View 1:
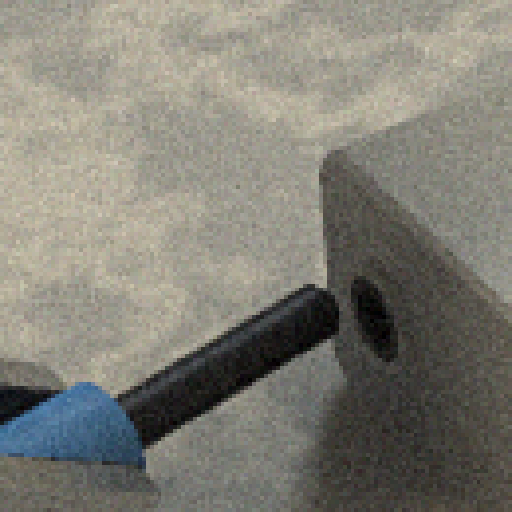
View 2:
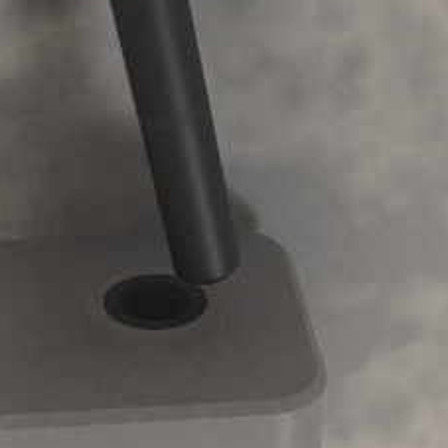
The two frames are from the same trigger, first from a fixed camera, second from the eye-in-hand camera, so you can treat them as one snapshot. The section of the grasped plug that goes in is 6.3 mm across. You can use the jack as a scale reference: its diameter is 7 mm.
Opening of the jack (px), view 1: (374, 319)
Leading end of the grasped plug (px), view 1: (326, 306)
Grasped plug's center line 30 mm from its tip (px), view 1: (106, 437)
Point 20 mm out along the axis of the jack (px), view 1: (210, 389)
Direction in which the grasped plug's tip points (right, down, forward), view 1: [0.66, -0.33, 0.68]
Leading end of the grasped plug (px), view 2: (209, 272)
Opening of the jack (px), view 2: (155, 301)
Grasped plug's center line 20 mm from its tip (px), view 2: (165, 73)
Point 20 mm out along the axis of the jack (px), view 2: (151, 103)
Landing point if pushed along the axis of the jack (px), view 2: (208, 299)
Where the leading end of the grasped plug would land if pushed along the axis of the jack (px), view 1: (350, 296)
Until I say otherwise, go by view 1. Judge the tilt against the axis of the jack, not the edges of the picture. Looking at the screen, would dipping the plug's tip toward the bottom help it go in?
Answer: Yes
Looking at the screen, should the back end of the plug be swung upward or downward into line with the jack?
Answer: upward
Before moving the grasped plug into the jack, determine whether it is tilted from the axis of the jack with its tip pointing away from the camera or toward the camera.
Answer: Away
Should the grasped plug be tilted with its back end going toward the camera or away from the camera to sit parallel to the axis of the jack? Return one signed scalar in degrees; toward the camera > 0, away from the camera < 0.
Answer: -9
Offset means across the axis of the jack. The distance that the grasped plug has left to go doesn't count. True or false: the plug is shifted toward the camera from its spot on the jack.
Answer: False
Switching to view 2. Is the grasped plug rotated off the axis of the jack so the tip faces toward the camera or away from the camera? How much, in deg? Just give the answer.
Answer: Away, 1°
